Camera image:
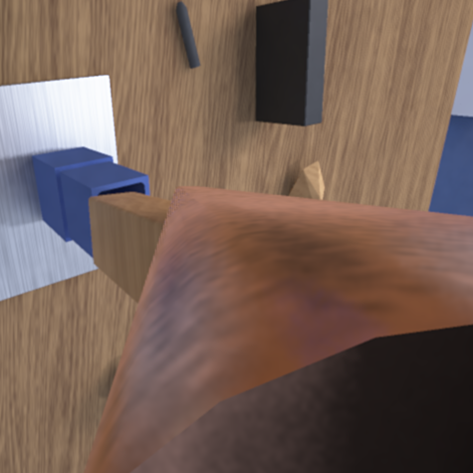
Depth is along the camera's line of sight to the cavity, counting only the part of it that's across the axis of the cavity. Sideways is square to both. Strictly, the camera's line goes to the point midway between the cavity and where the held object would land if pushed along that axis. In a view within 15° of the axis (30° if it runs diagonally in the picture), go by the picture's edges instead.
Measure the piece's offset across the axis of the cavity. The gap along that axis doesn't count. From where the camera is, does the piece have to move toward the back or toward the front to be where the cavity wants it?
back
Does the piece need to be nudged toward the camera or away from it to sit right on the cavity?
Away from it
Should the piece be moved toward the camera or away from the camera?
away from the camera
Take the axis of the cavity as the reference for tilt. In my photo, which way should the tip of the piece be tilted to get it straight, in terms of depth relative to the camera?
Toward the camera
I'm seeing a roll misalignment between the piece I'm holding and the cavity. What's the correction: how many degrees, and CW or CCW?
6° CCW
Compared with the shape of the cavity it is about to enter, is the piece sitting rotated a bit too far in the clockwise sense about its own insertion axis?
Yes
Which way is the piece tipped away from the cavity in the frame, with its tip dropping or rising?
dropping
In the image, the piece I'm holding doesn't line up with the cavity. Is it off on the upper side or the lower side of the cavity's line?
lower
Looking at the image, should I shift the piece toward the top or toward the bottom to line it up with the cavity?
Shift it toward the top of the image.
